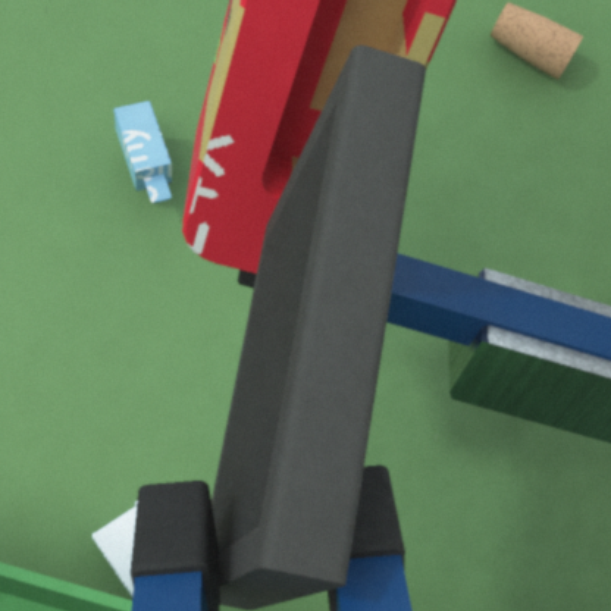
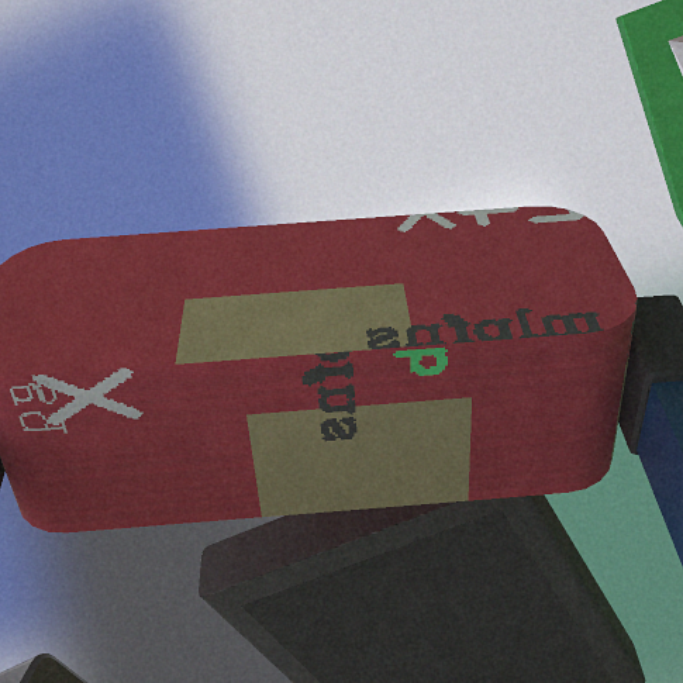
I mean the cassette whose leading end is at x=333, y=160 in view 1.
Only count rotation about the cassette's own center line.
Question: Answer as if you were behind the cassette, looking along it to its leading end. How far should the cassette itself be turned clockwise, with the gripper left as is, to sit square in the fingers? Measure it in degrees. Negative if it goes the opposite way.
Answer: -14.7

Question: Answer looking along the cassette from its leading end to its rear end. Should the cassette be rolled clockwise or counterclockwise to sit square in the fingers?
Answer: Clockwise

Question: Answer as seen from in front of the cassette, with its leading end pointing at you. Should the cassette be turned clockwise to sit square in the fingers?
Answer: Yes
